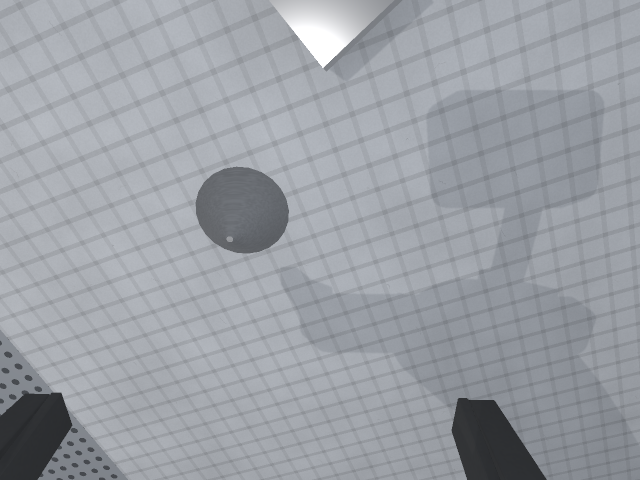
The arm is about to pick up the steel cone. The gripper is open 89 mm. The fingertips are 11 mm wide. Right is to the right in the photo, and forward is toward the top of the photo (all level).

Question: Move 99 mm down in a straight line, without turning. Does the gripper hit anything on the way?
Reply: No
